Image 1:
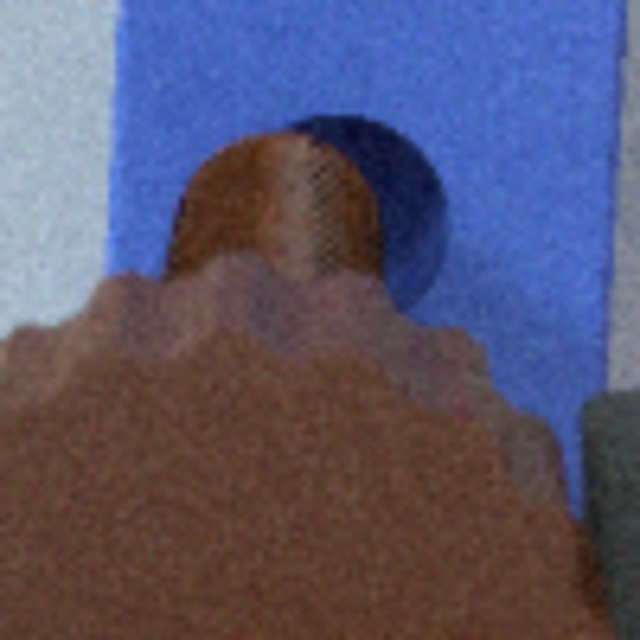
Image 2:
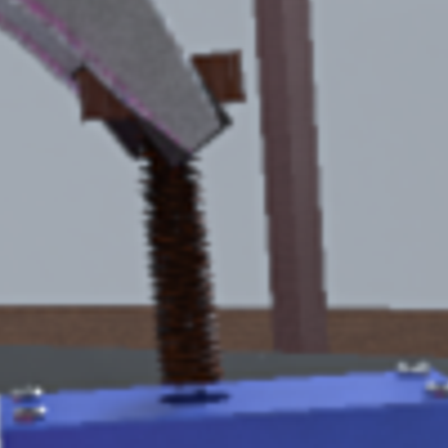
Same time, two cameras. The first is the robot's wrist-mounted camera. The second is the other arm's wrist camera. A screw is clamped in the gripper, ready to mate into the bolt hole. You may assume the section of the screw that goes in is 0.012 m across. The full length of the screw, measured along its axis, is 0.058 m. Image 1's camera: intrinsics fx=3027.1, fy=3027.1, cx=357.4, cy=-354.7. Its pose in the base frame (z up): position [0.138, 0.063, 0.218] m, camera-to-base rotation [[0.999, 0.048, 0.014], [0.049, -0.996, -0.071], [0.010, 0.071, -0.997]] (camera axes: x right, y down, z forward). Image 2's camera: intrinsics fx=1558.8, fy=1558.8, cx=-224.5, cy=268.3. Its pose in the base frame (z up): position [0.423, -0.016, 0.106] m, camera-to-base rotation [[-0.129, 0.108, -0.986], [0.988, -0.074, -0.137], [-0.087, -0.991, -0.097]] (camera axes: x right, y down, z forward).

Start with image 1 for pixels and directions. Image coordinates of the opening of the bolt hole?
(337, 225)

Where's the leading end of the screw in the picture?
(277, 229)

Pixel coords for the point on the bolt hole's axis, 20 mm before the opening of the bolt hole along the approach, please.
(338, 330)

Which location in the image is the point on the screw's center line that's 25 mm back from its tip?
(261, 387)

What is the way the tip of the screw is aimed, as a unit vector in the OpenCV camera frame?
[0.00, -0.11, 0.99]

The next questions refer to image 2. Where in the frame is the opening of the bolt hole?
(194, 397)

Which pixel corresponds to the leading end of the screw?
(191, 382)

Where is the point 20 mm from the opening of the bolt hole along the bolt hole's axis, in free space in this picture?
(187, 287)

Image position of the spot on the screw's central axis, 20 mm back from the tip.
(180, 273)

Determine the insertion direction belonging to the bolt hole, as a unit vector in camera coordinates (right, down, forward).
[0.09, 0.99, 0.10]

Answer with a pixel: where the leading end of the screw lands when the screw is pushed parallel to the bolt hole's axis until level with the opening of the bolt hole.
(192, 394)

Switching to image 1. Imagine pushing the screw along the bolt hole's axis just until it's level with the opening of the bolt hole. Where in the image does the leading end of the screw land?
(278, 219)

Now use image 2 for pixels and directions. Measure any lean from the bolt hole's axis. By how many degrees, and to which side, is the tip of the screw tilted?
2° to the right

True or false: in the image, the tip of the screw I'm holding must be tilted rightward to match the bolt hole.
False

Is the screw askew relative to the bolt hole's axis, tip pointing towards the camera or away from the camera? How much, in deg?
0°

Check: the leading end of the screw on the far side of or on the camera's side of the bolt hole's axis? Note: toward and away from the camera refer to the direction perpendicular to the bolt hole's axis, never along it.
Far side

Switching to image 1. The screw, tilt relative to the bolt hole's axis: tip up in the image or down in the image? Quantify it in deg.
2° up

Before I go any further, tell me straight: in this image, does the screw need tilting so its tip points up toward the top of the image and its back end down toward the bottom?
No

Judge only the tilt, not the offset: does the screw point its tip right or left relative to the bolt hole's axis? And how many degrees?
1° right
